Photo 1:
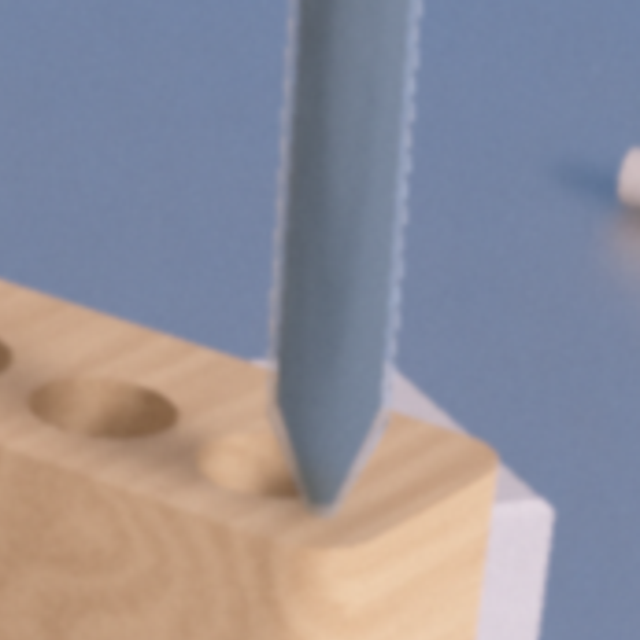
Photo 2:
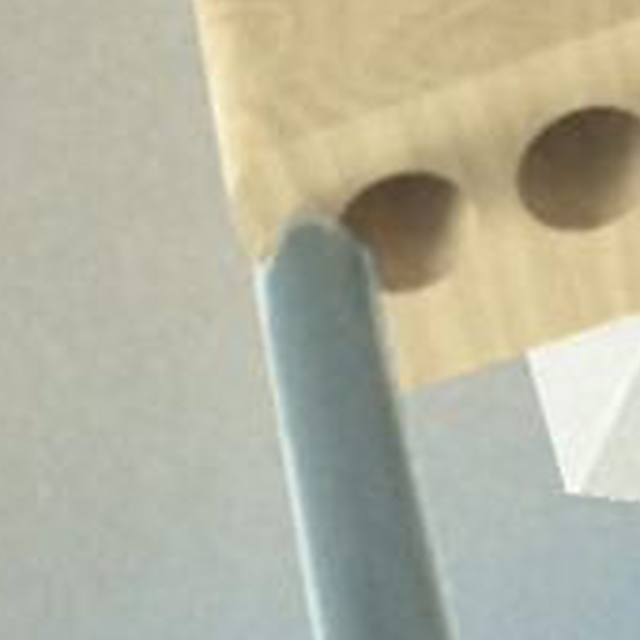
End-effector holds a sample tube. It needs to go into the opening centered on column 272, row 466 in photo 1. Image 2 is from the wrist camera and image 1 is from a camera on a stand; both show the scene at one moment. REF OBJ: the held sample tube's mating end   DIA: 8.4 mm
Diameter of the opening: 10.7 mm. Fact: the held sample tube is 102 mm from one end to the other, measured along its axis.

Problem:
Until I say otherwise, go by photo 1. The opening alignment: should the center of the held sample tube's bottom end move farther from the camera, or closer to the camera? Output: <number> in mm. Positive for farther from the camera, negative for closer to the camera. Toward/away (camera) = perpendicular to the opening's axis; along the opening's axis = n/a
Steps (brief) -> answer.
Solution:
Photo 1: tip at (321, 511), opening at (272, 466)
Photo 2: tip at (302, 217), opening at (405, 233)
Let g be the gap along the axis, d the offset away from photo 1's camera, and s the offset to the right in photo 1
s ≈ 3.6 mm
In photo 1 it looks -2.7 mm out along the axis: 0.92 g + 0.4 d = -2.7
In photo 2 it looks -7.0 mm across the axis (right is positive): 0.55 d - 0.84 s = -7.0
Solving: g = 0.2 mm, d = -7.2 mm
Final answer: 7.2
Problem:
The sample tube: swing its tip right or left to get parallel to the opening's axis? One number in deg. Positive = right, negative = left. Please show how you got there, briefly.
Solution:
Tip at (321, 511)
30 mm back along its center line: (347, 109)
If it were straight, that would be at (368, 101)
The difference has a component of 19.3 px left
At about 15.26 px/mm, that's 19.3 / 15.26 = 1.3 mm
Its rear end leans asin(1.3 / 30) = 2° that way, so its tip points right
Final answer: -2
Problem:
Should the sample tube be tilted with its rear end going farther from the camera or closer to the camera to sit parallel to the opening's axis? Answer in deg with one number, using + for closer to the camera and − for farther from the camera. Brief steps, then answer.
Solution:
If it were straight, the sample tube would be seen about 66° from end-on
It's seen about 63° from end-on
Its rear end leans 66 - 63 = 3° closer to the camera, so its tip points farther from the camera
Final answer: -3
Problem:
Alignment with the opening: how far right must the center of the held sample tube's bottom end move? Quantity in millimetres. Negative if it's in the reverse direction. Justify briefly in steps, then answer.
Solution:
Tip at (321, 511), opening at (272, 466)
Gap along the axis ≈ 0.2 mm
Pushed straight in, it lands at (321, 514)
Its miss has a component of 53.4 px right
Scale that way ≈ 14.72 px/mm
Offset = 53.4 / 14.72 = 3.6 mm
Final answer: -3.6
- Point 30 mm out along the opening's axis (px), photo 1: (317, 61)
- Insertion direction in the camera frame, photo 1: [-0.05, 0.92, 0.40]
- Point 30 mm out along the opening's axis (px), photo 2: (475, 514)
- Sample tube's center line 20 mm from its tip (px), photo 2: (335, 382)
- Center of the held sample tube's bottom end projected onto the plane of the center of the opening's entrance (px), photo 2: (302, 215)
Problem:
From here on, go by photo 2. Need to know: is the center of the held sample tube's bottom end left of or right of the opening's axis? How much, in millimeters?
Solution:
7.1 mm left
